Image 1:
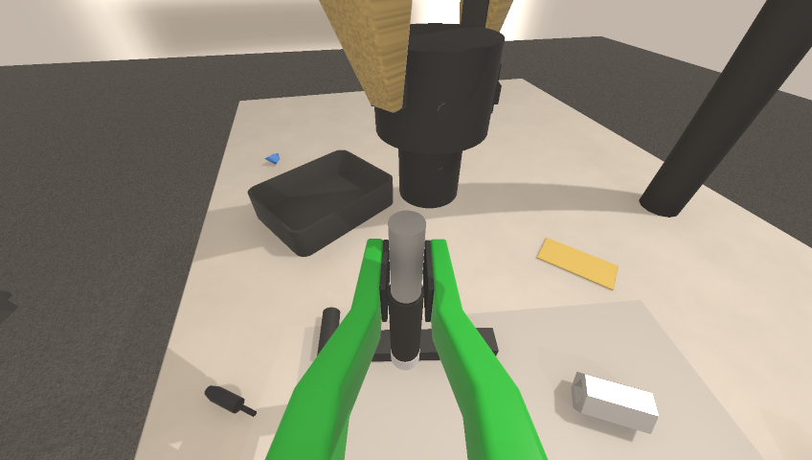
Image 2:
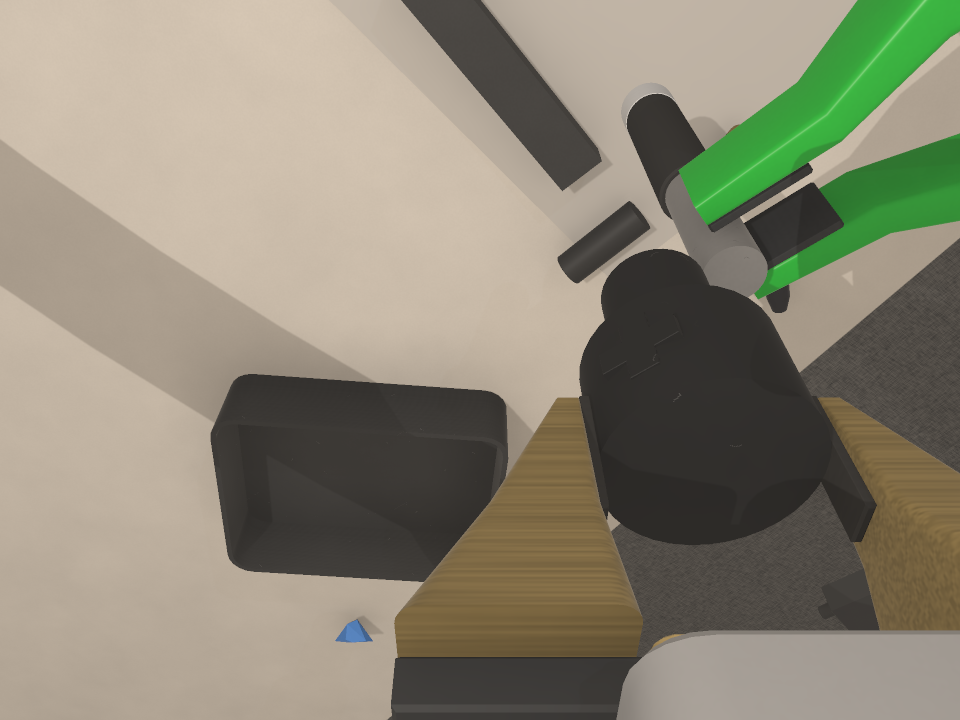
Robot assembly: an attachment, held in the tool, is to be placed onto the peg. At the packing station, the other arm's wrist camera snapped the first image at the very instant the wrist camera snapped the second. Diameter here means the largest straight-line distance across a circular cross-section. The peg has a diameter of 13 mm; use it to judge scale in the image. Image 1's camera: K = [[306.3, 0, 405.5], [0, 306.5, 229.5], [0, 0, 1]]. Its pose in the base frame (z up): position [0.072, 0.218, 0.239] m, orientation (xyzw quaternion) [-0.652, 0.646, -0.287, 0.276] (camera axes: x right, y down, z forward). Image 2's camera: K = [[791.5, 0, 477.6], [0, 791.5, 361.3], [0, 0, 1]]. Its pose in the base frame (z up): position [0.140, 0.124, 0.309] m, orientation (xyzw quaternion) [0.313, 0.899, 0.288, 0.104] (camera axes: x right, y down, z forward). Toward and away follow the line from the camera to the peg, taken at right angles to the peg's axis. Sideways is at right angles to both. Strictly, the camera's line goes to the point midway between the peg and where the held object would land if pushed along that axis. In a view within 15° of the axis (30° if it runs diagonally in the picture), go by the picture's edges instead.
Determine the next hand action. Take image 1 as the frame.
Shift the attachment 6.9 mm to the left and 15.1 mm toward the viewer. Then push it straight on.
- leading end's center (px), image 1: (428, 191)
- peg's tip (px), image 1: (407, 222)
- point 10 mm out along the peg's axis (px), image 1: (407, 199)
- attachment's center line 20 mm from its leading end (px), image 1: (430, 140)
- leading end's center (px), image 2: (653, 294)
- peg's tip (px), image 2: (734, 274)
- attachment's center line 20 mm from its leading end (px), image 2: (673, 353)
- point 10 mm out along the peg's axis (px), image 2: (748, 300)
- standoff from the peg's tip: 2.6 mm
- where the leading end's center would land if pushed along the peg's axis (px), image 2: (651, 288)
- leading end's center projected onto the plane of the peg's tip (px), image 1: (427, 196)
